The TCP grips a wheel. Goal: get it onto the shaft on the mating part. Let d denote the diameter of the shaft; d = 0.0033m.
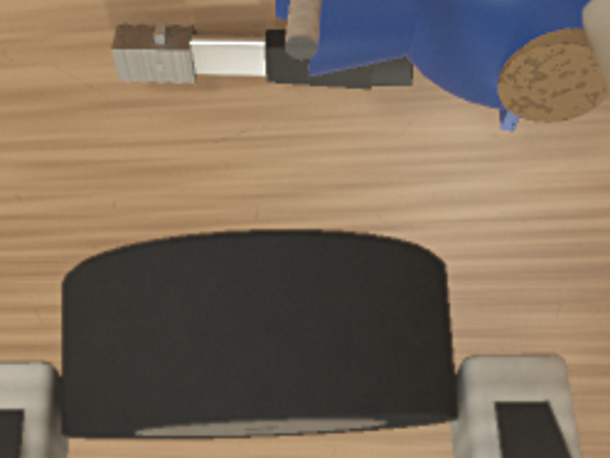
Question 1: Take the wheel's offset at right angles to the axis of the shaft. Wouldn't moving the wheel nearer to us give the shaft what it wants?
Yes

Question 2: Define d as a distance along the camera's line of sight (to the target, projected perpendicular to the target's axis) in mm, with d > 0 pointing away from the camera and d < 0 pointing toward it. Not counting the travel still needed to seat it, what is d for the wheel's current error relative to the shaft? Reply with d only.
13.6

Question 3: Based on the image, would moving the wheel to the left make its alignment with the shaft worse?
Yes

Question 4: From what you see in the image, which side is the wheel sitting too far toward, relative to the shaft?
The left

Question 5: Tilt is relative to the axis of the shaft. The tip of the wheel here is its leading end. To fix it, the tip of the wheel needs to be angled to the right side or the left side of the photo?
It needs to be angled to the right side.

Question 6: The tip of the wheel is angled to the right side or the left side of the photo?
It is angled to the left side.

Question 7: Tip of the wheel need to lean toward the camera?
No

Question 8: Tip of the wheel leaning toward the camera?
Yes
